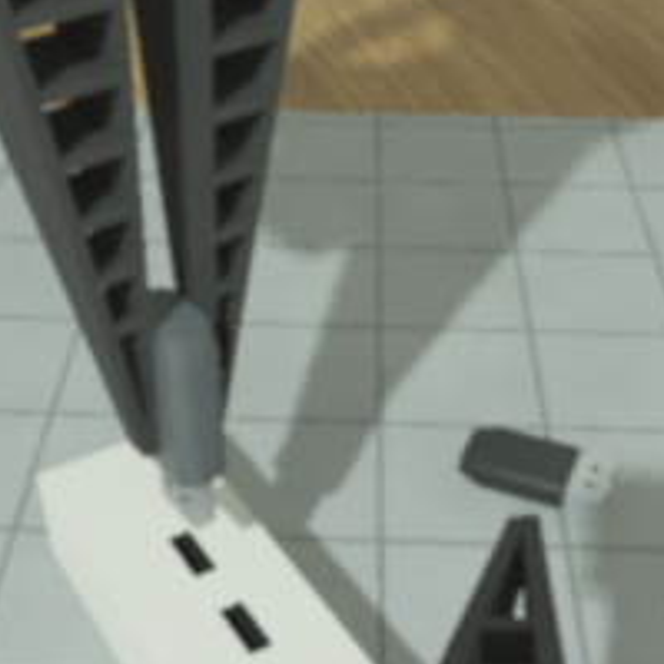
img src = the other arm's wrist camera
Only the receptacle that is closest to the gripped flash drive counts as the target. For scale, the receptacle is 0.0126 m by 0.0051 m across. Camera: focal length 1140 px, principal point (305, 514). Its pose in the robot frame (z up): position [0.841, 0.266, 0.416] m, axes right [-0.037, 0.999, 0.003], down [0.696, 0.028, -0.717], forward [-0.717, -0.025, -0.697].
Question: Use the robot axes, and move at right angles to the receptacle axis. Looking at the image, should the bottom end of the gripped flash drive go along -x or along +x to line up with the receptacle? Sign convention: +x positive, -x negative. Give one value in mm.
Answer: -4.8
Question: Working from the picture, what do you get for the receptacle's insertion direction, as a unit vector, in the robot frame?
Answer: [0.00, 0.00, -1.00]
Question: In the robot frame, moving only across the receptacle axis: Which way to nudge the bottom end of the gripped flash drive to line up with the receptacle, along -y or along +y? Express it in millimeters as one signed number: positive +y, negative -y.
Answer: -1.1
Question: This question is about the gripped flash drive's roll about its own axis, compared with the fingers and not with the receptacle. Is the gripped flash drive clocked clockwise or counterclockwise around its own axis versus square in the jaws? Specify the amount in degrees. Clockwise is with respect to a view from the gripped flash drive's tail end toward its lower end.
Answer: 0°
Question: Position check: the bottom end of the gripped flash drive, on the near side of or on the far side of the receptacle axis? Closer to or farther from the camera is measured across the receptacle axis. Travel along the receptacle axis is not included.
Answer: near side
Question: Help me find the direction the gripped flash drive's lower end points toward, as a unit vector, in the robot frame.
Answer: [0.02, 0.02, -1.00]
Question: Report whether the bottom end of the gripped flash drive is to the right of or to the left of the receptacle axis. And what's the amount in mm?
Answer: right, 0.3 mm
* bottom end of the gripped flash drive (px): (189, 508)
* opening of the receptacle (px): (192, 553)
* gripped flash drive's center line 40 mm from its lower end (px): (168, 324)
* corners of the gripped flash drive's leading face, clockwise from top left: (161, 496), (182, 486), (217, 520), (196, 531)
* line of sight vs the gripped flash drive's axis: 48°
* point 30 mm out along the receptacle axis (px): (181, 437)
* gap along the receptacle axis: 17.0 mm
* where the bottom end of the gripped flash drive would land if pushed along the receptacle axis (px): (195, 571)
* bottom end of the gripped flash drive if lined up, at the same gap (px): (186, 490)
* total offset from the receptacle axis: 4.9 mm
